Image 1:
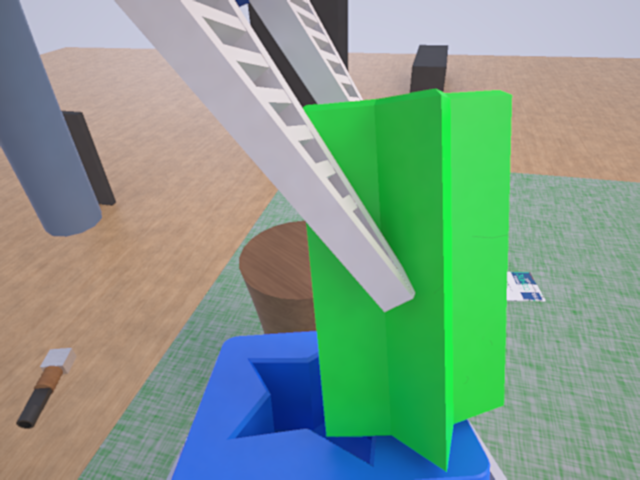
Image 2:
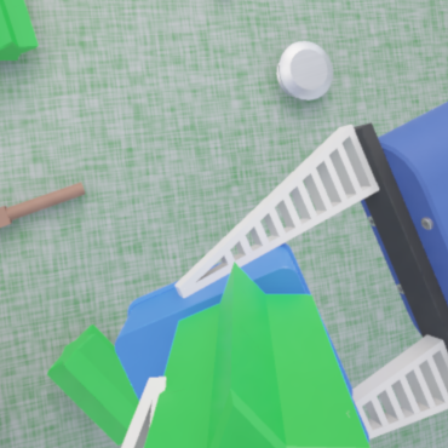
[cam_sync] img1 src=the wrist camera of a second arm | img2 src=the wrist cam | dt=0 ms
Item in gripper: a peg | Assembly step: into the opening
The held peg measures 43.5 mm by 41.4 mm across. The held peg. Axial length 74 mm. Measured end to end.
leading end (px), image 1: (407, 406)
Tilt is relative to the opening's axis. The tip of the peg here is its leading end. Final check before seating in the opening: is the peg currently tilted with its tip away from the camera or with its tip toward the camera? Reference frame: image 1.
It is tilted with its tip 1.7° toward the camera.
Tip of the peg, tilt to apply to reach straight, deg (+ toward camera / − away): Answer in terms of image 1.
-1.7°
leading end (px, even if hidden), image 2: (249, 326)
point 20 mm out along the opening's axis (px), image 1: (321, 322)
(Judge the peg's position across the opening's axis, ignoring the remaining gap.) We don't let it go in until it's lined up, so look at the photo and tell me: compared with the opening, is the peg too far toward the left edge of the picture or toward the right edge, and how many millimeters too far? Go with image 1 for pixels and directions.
Toward the right edge, 21.6 mm
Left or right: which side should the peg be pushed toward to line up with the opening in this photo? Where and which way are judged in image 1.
left
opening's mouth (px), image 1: (325, 387)
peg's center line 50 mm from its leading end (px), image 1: (399, 212)
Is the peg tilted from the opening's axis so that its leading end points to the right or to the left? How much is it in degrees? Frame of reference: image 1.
right, 1.8°
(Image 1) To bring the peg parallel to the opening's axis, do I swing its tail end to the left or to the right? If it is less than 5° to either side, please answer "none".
none
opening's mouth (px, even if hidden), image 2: (242, 393)
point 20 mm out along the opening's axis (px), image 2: (244, 430)
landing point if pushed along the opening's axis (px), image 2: (249, 325)
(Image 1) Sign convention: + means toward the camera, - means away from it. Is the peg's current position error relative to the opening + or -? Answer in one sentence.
The error is +.
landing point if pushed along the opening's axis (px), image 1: (407, 409)
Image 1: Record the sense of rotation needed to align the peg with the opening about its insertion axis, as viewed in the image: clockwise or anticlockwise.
anticlockwise
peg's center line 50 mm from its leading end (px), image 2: (254, 424)
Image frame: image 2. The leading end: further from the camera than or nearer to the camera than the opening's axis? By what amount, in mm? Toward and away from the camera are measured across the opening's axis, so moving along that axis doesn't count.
nearer, 23.1 mm
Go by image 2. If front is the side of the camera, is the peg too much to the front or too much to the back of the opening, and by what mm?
Too much to the front, 23.1 mm.
